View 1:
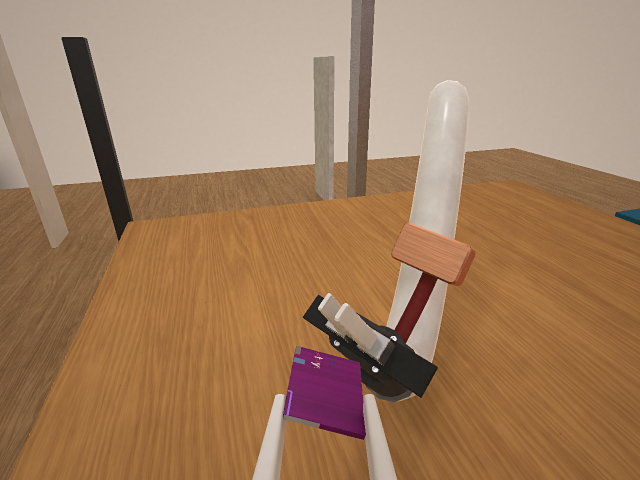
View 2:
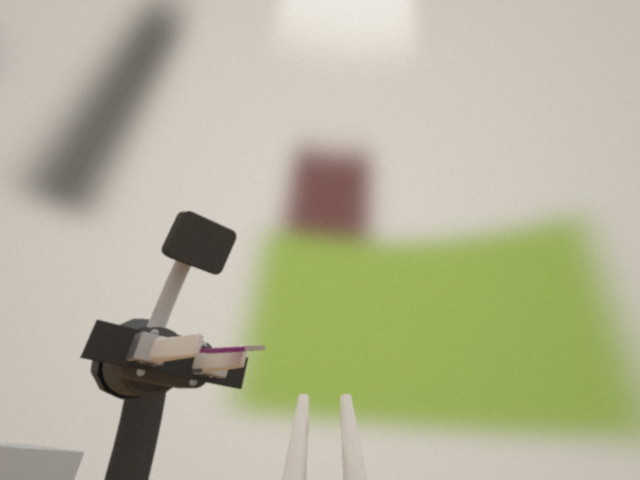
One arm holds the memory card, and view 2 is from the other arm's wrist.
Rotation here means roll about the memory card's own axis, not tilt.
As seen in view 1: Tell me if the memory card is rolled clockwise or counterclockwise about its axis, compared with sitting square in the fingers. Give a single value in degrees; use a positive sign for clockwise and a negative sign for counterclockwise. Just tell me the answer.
16
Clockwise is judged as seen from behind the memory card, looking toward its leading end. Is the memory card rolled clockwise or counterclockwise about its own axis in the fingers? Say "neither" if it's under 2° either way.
clockwise
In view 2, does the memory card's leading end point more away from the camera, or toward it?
toward
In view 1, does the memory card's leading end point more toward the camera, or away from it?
away
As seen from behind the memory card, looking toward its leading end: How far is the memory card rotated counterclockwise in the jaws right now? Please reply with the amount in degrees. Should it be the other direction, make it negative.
-16
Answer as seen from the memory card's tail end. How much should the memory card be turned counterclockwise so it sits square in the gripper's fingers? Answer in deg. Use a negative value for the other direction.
16
